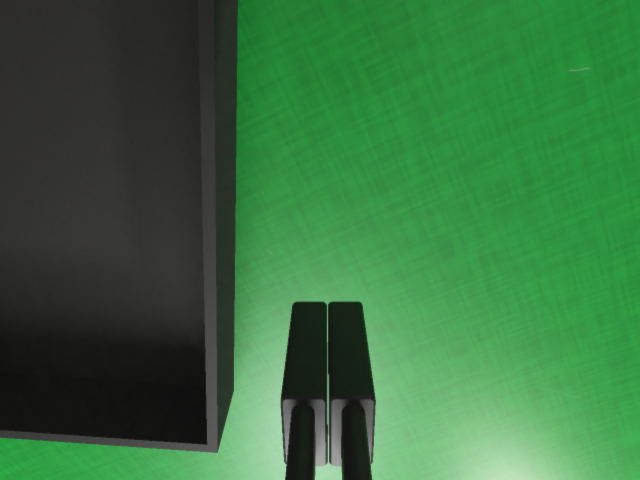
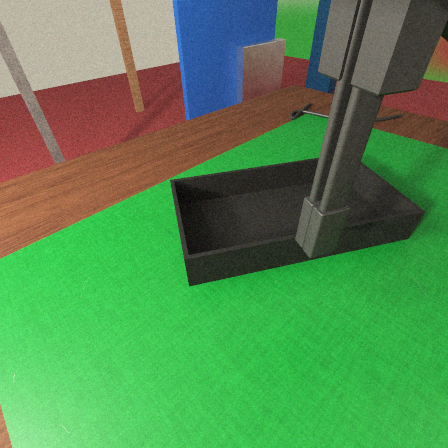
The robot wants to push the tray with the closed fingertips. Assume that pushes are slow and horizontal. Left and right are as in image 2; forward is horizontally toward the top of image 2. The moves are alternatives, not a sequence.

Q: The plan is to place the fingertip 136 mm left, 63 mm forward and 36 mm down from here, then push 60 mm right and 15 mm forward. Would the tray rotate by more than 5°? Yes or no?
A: No

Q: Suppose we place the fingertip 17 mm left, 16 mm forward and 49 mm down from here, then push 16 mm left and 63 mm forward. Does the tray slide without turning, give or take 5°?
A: No.

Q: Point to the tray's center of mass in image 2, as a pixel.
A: [282, 213]

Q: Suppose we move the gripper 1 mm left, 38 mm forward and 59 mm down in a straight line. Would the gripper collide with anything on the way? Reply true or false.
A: true

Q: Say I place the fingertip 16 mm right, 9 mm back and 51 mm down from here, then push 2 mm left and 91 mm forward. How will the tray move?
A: It slides, and turns counterclockwise by about 10° (seen from above).

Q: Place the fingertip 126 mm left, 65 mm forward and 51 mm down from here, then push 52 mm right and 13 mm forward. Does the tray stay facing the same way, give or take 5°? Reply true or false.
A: true
